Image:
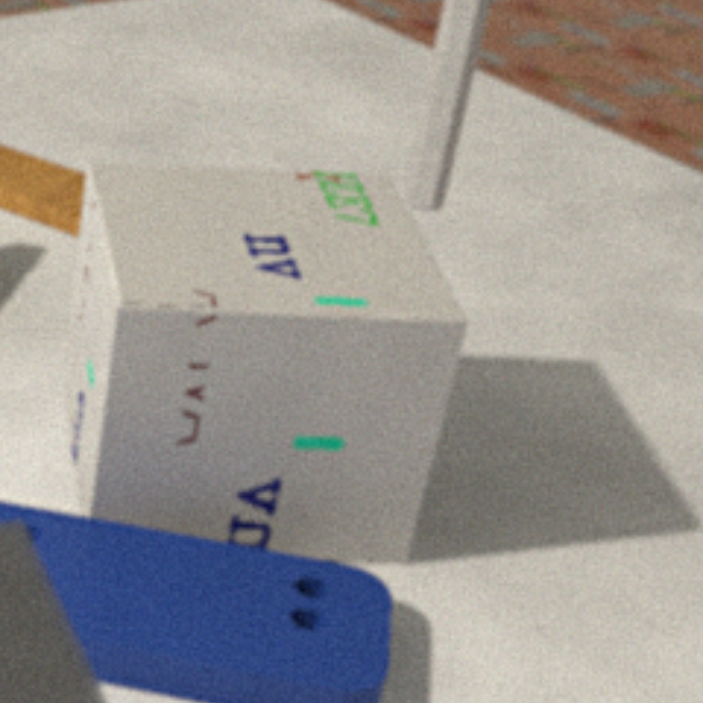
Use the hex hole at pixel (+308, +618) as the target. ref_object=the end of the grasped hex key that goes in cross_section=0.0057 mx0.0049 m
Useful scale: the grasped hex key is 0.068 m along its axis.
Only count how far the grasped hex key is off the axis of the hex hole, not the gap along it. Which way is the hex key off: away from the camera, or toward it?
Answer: toward
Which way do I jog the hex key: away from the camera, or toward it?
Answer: away
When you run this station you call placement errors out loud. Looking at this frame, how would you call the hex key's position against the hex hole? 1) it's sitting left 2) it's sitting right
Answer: 2
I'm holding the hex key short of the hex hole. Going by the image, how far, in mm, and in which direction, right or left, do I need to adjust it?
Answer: 2.6 mm, left
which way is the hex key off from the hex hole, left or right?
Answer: right
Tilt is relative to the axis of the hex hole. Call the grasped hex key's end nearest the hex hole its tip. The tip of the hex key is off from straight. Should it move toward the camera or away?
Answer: away
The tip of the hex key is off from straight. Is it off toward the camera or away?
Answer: toward
